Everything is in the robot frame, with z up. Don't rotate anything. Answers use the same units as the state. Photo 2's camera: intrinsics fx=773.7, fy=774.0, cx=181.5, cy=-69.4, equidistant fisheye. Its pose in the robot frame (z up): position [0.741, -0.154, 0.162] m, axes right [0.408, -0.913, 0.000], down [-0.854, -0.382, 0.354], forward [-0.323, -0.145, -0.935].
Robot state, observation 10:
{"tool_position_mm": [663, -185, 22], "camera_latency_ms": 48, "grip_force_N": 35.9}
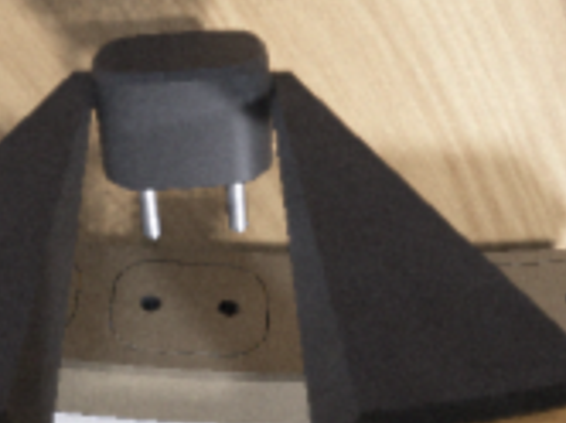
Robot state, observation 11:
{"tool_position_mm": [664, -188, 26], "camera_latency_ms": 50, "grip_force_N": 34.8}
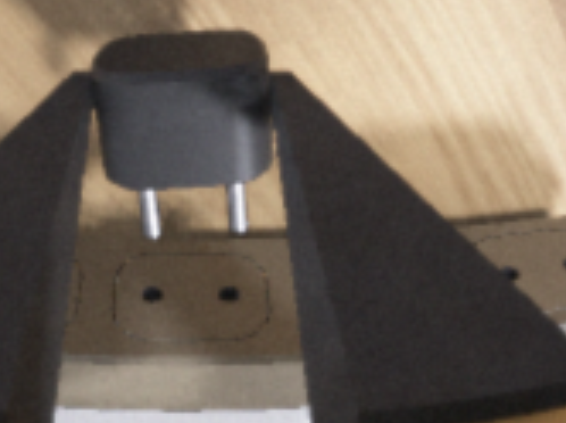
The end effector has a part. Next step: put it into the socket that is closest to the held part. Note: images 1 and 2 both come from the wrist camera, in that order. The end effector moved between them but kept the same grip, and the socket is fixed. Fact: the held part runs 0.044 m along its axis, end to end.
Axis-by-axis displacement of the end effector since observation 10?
[1, -3, 4]
